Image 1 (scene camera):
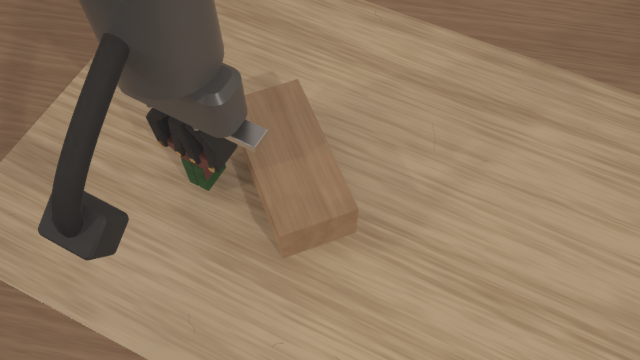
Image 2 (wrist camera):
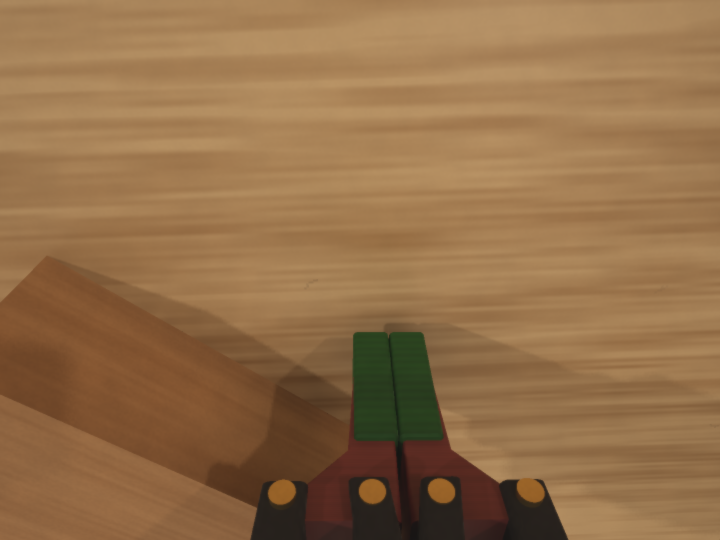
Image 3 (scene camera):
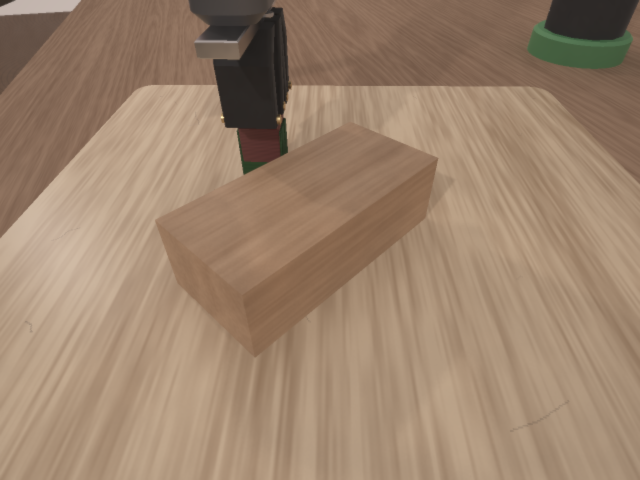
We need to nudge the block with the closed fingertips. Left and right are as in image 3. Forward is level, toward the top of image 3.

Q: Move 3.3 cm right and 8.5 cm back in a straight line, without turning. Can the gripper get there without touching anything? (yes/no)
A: no
